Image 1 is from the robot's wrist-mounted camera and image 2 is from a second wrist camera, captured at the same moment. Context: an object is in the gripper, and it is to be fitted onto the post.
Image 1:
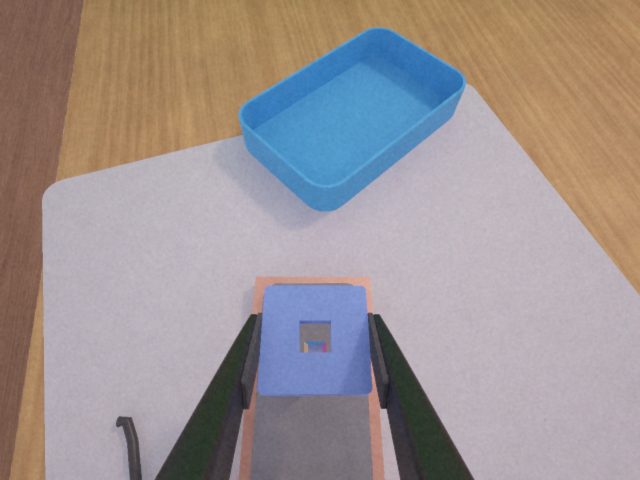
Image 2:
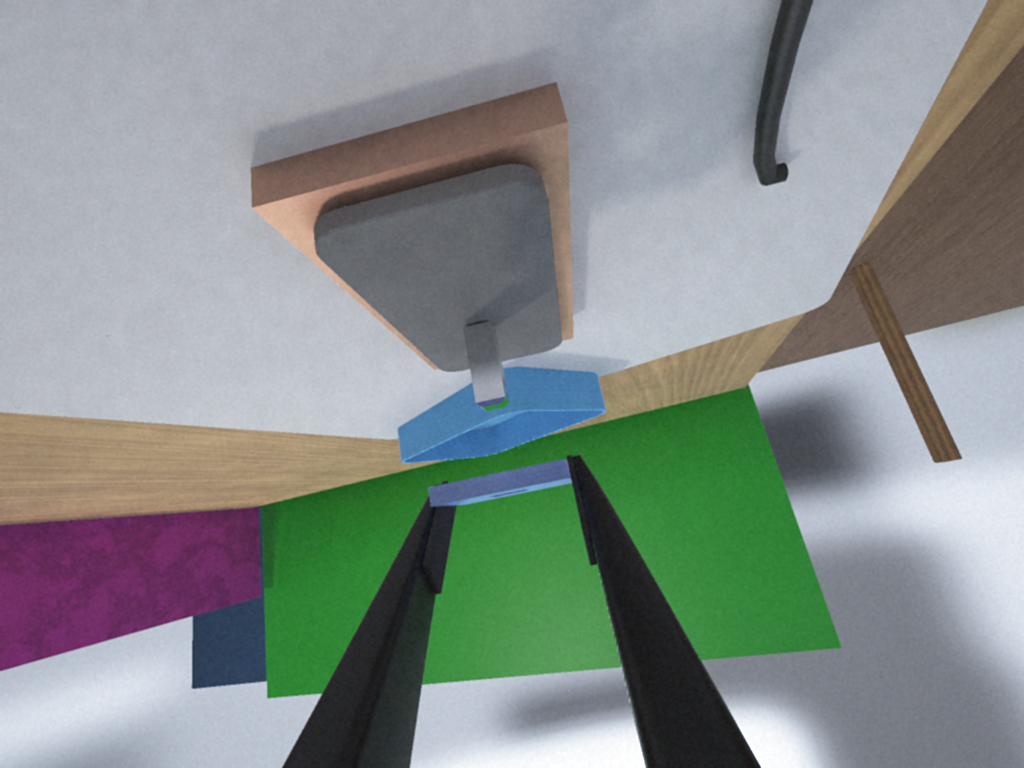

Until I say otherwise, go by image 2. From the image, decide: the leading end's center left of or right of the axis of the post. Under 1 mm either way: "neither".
neither
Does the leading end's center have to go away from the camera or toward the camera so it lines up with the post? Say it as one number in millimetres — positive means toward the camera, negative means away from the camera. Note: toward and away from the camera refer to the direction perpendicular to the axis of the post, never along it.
-0.2
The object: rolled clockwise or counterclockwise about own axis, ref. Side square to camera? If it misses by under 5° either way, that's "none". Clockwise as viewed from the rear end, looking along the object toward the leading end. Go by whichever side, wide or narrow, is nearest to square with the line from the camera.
counterclockwise
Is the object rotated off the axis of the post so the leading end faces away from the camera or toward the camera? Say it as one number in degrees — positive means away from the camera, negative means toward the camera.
0
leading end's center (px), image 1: [315, 339]
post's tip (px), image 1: [315, 352]
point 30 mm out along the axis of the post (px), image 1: [315, 337]
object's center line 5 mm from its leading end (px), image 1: [315, 336]
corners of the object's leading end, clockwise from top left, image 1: [266, 290], [364, 290], [370, 395], [259, 395]
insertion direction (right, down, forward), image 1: [-0.01, 0.48, 0.88]
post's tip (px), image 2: [494, 407]
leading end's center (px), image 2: [506, 476]
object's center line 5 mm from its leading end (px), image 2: [509, 490]
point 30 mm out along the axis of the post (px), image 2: [508, 484]
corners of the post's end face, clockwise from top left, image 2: [482, 407], [501, 403], [505, 407], [486, 411]
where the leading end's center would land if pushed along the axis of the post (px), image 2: [494, 407]
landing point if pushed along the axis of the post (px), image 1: [315, 352]
